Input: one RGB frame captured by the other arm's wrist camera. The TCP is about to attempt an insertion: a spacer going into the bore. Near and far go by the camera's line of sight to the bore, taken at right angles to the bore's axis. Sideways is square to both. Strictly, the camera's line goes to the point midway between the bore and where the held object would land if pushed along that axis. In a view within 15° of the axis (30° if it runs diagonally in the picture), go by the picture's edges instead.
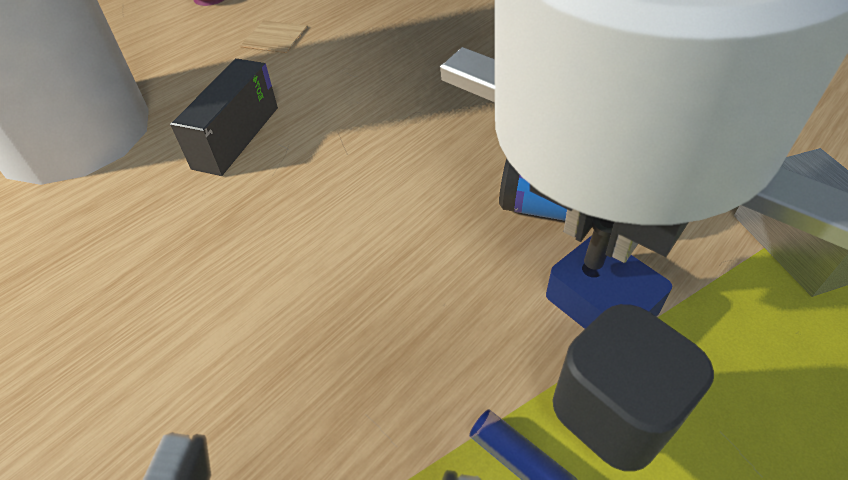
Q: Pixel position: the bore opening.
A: [592, 269]

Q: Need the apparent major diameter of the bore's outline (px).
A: 21 px

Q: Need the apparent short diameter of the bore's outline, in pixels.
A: 15 px

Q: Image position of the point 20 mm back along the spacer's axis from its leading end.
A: [607, 223]

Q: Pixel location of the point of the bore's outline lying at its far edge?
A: [594, 262]

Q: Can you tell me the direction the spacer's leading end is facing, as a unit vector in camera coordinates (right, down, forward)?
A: [0.01, 0.65, 0.76]

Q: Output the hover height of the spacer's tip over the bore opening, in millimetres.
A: 6.1 mm

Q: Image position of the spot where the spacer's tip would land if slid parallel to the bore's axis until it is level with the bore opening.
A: [590, 272]
